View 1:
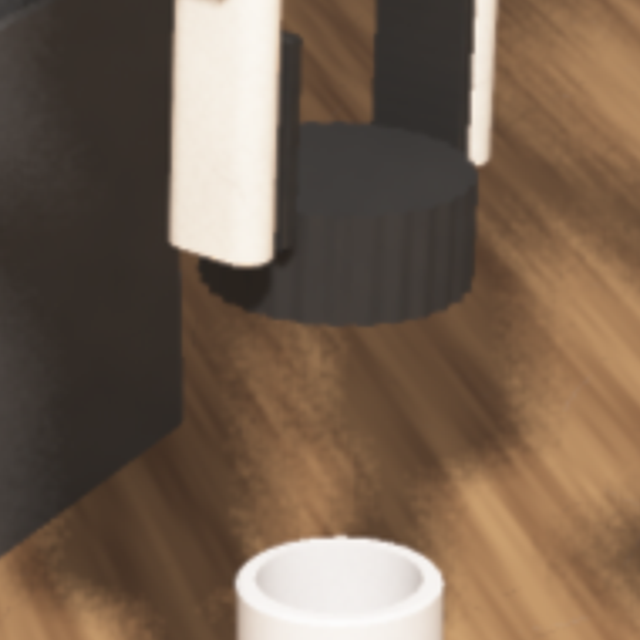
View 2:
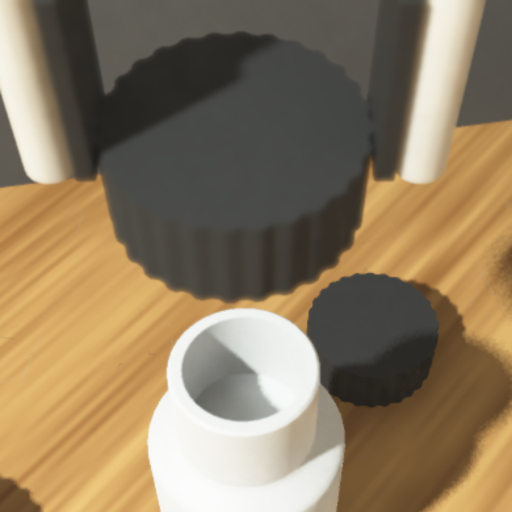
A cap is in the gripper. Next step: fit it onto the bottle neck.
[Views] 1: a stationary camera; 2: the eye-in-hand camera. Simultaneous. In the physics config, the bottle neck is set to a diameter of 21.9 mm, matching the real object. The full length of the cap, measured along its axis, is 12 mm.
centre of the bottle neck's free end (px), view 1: (339, 578)
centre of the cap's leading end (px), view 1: (335, 274)
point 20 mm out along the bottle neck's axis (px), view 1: (337, 402)
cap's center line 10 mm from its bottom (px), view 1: (339, 184)
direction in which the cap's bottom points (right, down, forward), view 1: [-0.02, 0.95, 0.30]
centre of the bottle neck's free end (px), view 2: (243, 367)
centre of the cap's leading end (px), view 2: (237, 199)
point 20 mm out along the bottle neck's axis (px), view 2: (240, 279)
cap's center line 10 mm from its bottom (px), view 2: (234, 135)
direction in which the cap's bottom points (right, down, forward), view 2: [0.00, 0.56, 0.83]
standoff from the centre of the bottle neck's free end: 0.0341 m
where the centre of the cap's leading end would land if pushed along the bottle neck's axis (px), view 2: (243, 366)
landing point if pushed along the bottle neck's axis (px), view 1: (338, 577)
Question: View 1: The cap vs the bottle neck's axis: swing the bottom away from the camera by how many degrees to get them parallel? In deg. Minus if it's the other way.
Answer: -1
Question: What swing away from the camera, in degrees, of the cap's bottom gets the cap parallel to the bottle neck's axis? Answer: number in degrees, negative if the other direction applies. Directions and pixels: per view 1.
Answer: -1
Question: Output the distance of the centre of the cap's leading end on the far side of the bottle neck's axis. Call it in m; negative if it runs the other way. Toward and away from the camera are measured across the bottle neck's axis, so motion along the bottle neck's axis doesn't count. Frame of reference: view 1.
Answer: 0.0001
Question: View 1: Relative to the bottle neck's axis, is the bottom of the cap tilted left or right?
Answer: left
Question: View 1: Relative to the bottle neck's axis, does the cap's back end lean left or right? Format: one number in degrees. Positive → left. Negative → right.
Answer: -2
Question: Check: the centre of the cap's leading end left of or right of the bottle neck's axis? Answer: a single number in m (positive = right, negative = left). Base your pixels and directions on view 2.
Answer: 0.0000
